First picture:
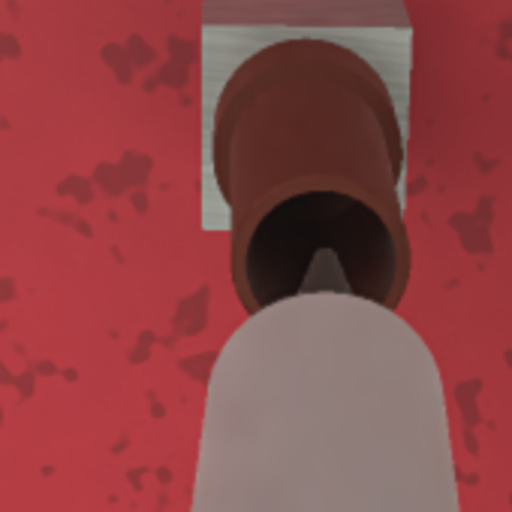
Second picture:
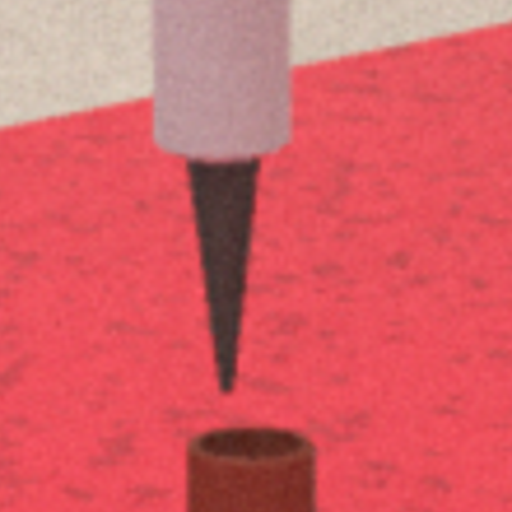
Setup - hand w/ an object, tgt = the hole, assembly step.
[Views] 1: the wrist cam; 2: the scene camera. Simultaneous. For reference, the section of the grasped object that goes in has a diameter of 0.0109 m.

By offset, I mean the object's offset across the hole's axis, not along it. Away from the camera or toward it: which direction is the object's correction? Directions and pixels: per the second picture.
Away from the camera.

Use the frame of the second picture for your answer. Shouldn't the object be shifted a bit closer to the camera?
No

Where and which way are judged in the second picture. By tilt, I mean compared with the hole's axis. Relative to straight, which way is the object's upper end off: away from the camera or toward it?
Its upper end is off toward the camera.

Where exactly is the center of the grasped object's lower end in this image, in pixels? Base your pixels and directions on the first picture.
x=325, y=258

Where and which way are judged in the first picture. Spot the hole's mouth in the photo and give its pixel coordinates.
x=321, y=264

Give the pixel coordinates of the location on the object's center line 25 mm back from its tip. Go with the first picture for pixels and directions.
x=325, y=352

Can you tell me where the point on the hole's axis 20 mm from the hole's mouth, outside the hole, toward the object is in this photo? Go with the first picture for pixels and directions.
x=329, y=338

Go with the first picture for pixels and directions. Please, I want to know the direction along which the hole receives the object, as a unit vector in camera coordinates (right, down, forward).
[-0.04, -0.48, 0.88]

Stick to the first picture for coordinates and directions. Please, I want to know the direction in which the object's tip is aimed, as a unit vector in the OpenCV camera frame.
[0.00, -0.46, 0.89]

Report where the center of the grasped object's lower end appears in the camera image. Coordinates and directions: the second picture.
x=226, y=390

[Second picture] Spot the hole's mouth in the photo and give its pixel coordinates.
x=250, y=443

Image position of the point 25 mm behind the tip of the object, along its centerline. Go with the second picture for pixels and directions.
x=224, y=220

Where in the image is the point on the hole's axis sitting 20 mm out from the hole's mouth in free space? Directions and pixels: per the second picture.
x=250, y=306

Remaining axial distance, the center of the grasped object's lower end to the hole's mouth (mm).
8.0 mm

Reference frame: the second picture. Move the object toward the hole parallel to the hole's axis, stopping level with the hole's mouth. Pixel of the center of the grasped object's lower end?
x=227, y=445

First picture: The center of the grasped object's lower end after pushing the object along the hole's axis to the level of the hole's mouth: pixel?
x=321, y=231

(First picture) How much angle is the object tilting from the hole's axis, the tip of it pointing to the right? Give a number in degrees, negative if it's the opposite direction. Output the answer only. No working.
+2

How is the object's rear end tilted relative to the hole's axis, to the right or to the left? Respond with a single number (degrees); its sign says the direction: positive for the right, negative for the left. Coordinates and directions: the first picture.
-2
